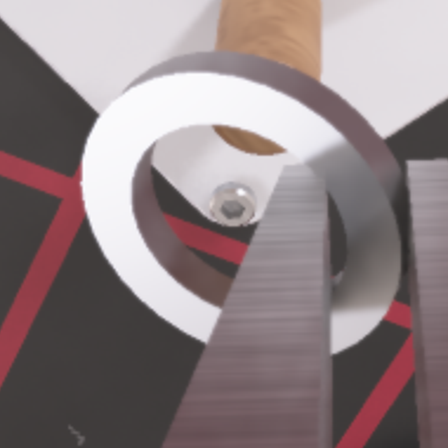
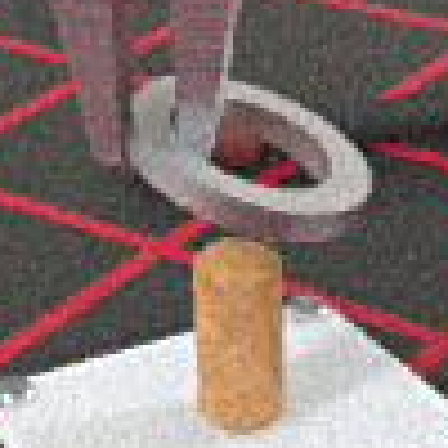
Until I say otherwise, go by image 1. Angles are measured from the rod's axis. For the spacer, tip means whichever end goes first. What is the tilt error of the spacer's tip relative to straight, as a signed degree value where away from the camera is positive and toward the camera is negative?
-2°
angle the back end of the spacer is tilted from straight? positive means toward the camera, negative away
-2°
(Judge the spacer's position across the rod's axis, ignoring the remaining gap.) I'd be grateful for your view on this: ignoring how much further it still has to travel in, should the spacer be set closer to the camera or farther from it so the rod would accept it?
closer
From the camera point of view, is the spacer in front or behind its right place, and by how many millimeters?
Behind, 2.7 mm
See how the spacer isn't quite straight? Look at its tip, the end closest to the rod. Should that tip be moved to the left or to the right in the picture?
Left
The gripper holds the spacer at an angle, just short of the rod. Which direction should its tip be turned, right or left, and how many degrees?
Left, 20 degrees
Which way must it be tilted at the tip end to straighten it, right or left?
left
